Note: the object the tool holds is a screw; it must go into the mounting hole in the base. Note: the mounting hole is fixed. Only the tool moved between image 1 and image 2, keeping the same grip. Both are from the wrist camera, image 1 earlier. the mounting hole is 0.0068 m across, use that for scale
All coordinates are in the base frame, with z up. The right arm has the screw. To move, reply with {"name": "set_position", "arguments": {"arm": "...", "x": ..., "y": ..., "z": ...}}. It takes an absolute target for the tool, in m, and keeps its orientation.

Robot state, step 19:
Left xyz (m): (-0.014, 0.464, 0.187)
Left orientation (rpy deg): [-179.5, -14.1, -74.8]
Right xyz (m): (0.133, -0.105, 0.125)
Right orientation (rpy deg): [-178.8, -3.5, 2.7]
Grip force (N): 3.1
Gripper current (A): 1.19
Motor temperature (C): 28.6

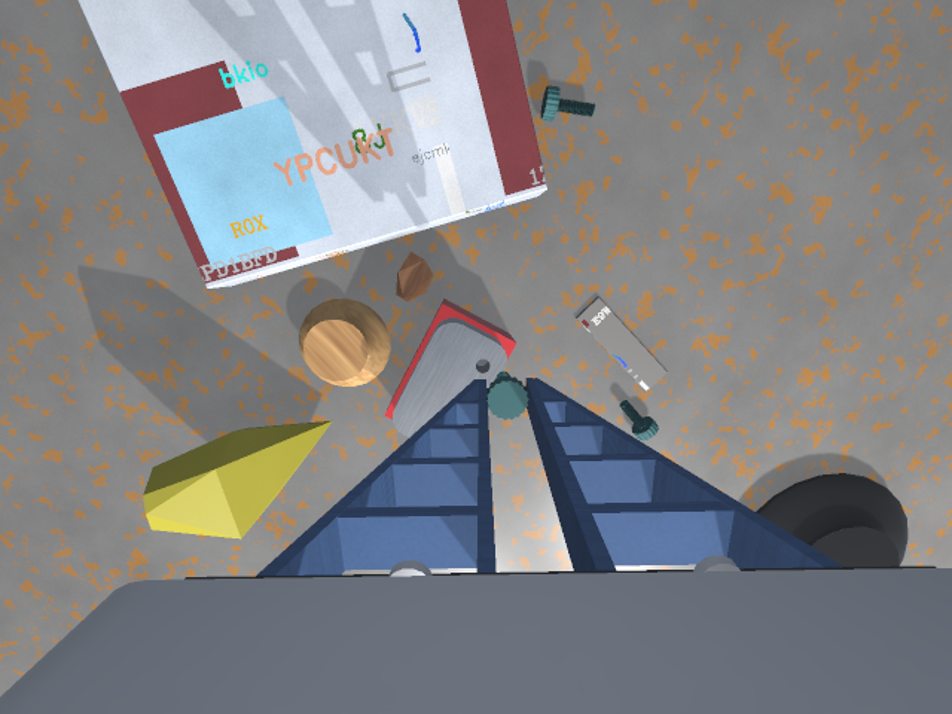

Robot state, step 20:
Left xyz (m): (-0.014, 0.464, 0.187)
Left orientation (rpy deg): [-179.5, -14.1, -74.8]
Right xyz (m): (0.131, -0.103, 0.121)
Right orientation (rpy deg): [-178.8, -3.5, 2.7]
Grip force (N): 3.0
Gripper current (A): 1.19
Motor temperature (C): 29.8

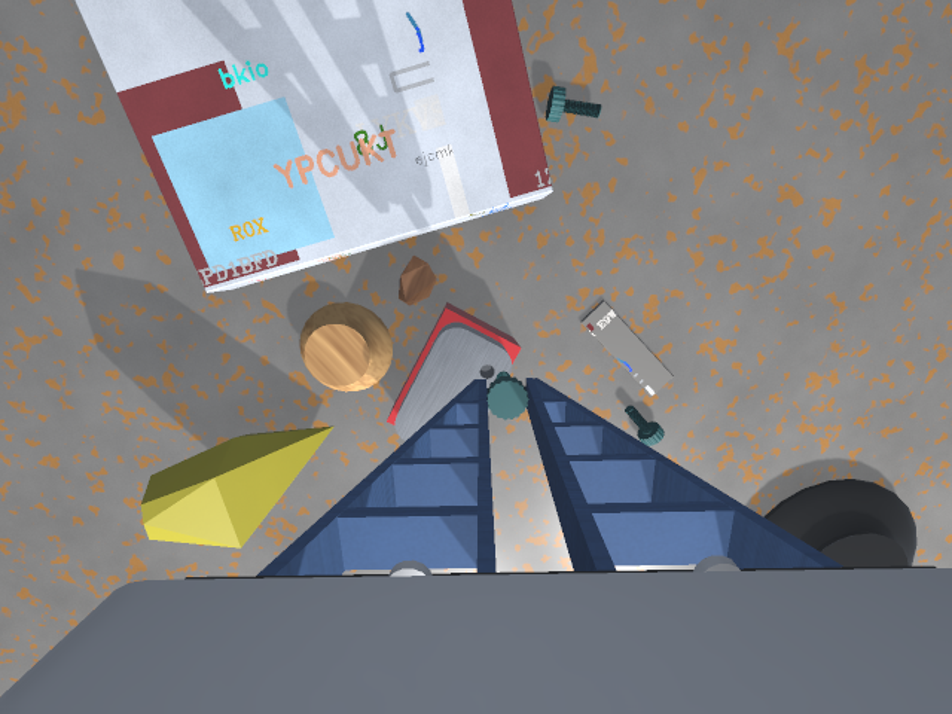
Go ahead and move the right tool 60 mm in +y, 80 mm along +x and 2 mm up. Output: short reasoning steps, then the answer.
Now at (0.131, -0.103, 0.121)
Move by (0.080, 0.060, 0.002)
x: 0.131 + 0.080 = 0.211
y: -0.103 + 0.060 = -0.043
z: 0.121 + 0.002 = 0.123
Answer: {"name": "set_position", "arguments": {"arm": "right", "x": 0.211, "y": -0.043, "z": 0.123}}
